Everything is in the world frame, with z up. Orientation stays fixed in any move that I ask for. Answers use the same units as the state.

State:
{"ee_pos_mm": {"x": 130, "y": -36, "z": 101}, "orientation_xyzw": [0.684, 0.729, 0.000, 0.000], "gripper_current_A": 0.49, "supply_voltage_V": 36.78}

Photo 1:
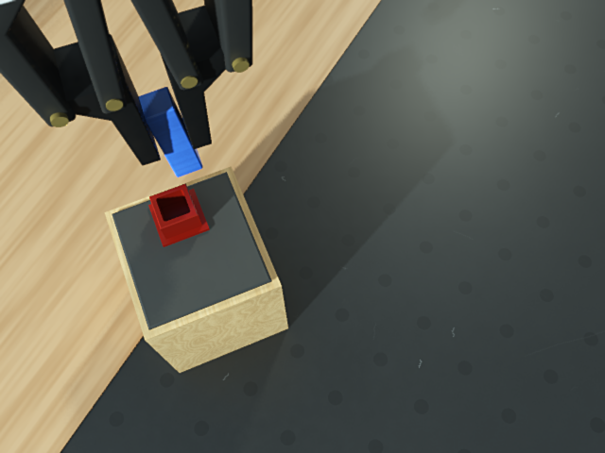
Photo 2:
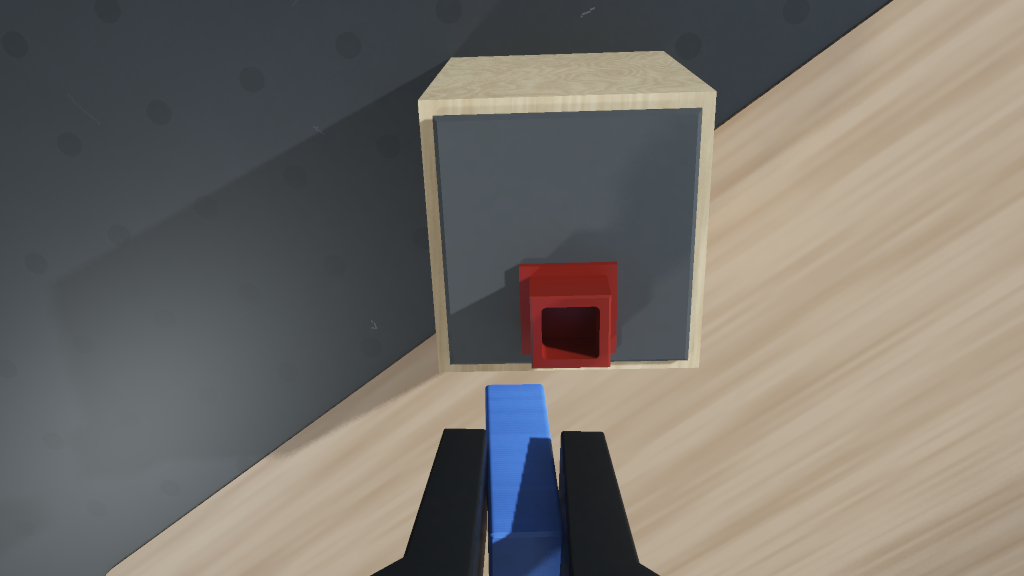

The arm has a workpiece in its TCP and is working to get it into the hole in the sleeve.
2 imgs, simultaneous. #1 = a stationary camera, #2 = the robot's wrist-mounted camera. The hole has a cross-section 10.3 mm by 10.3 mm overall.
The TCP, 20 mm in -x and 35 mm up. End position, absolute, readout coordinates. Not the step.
{"x": 110, "y": -36, "z": 136}
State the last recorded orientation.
[0.684, 0.729, 0.000, 0.000]
